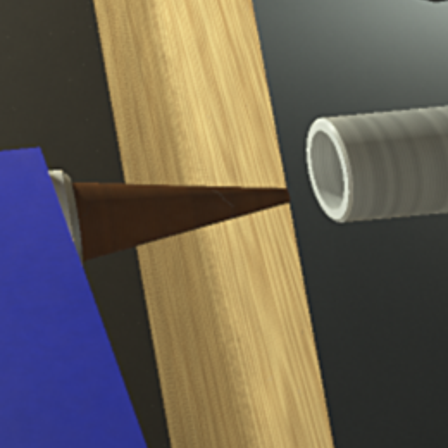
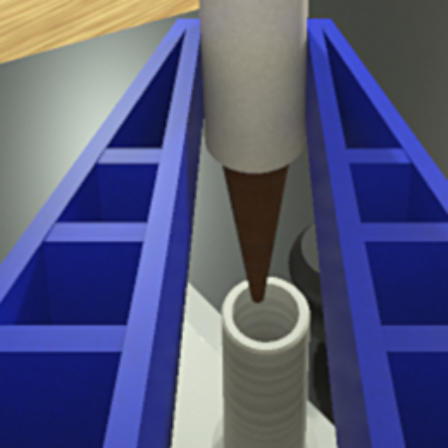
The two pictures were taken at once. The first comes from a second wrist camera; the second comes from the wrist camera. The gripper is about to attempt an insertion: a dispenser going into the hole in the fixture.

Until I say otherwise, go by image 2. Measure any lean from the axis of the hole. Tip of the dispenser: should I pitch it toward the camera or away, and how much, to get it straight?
Toward, 2°
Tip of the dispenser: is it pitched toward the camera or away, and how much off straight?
Away, 2°
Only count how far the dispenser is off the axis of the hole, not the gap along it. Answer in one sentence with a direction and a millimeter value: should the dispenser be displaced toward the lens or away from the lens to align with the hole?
It should be displaced 3 mm away from the lens.
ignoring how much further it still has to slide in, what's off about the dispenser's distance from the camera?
it's too close
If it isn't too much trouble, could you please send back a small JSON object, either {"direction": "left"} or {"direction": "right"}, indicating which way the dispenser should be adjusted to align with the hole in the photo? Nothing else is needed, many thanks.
{"direction": "right"}
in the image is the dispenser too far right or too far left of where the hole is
too far left
